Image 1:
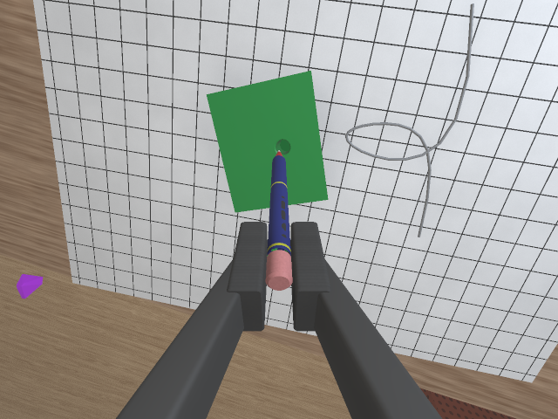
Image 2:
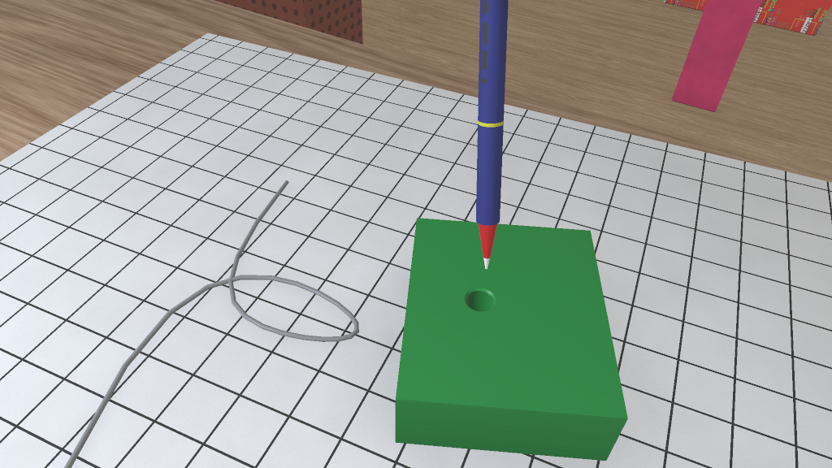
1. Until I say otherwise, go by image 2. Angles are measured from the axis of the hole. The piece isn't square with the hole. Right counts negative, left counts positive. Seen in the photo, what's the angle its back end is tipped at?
6°
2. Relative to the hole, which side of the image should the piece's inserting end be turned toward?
Left
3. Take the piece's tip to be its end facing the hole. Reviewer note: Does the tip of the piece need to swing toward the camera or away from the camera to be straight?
The tip needs to swing 15° away from the camera.
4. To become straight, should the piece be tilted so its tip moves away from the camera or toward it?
It should be tilted so its tip moves away from the camera.
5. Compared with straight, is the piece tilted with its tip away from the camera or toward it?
It's tilted with its tip toward the camera.
